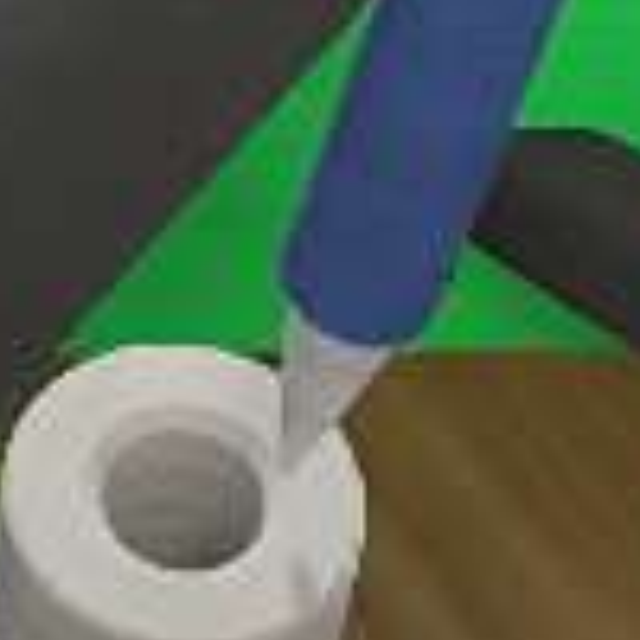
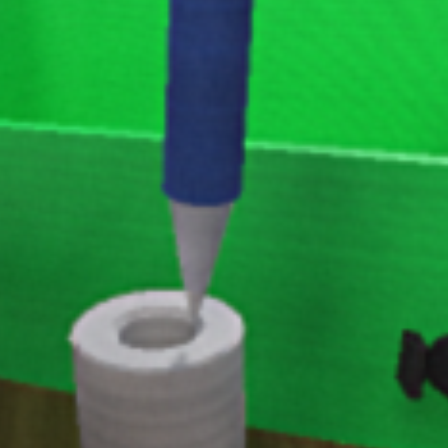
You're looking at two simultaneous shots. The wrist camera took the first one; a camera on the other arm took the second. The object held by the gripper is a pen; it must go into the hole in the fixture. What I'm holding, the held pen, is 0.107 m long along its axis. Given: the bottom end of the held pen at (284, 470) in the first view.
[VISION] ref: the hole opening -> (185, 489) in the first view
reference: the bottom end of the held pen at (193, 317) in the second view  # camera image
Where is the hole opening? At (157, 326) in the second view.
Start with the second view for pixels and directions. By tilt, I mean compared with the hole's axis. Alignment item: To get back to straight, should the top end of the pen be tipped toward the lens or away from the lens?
The top end should be tipped 3° away from the lens.
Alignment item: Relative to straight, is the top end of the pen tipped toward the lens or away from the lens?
The top end is tipped 3° toward the lens.
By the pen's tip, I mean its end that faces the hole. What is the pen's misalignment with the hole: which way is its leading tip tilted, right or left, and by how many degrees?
Left, 5 degrees
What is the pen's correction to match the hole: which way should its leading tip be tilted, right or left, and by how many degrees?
Right, 5 degrees
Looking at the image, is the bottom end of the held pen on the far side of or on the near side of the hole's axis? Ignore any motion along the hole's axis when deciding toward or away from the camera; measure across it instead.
Near side
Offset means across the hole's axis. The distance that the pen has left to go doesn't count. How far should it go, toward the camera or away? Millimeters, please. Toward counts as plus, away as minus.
-3 mm
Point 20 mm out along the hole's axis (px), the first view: (240, 223)
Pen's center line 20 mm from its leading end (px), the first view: (387, 207)
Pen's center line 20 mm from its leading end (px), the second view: (204, 139)
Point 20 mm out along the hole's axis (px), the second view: (146, 152)
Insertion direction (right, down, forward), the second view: [0.09, 0.94, 0.32]
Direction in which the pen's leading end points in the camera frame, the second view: [0.00, 0.92, 0.38]
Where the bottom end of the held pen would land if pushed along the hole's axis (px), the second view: (194, 336)
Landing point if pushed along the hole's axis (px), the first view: (278, 498)
